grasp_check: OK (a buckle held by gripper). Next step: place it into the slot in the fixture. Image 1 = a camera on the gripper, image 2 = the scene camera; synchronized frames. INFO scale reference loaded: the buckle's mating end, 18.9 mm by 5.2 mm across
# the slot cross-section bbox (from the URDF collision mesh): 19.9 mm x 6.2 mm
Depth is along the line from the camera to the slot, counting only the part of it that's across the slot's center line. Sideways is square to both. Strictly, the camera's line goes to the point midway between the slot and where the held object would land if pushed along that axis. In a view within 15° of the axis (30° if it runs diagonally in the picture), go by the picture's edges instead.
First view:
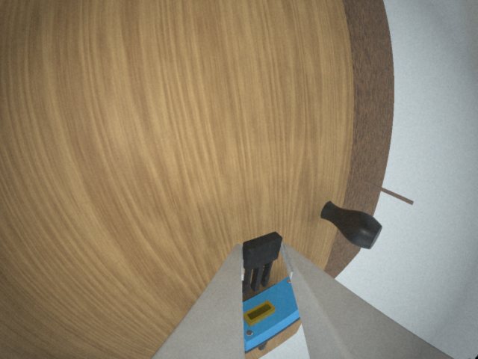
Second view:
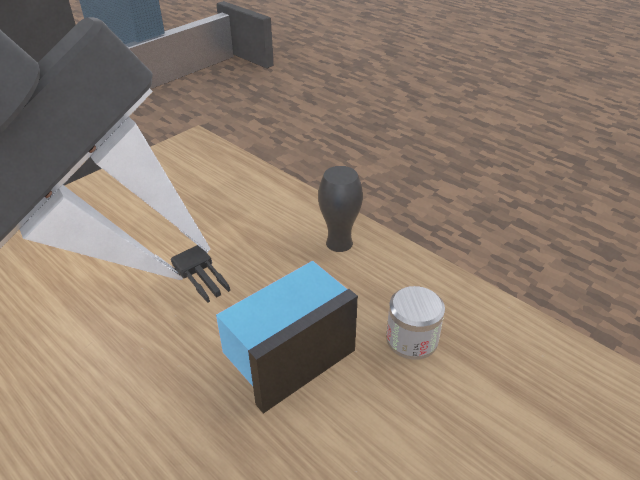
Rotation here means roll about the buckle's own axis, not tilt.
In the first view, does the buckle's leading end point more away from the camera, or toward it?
away
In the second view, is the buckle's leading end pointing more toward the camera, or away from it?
toward
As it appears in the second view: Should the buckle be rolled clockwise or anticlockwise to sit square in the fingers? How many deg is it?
28° anticlockwise
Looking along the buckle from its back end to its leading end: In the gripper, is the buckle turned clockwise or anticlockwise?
anticlockwise
